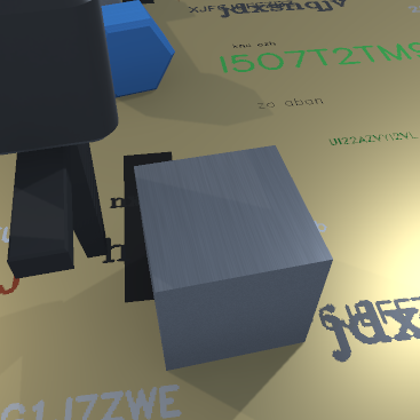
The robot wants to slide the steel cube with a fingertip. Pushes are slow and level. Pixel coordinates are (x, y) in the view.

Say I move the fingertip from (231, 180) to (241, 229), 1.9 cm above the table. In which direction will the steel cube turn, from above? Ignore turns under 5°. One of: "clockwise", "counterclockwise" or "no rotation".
clockwise
